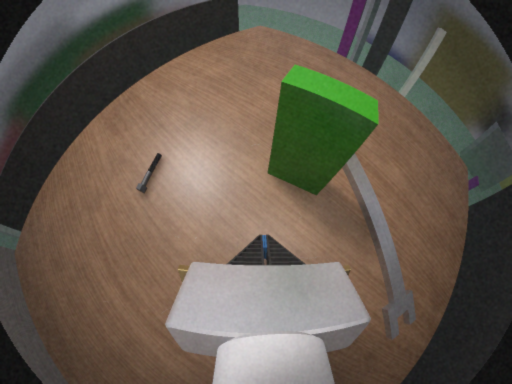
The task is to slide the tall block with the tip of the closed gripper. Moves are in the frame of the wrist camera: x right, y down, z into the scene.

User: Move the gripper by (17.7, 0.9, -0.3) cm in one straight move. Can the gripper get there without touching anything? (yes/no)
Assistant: no

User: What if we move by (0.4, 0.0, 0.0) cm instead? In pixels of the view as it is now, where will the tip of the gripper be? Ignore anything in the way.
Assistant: (267, 240)
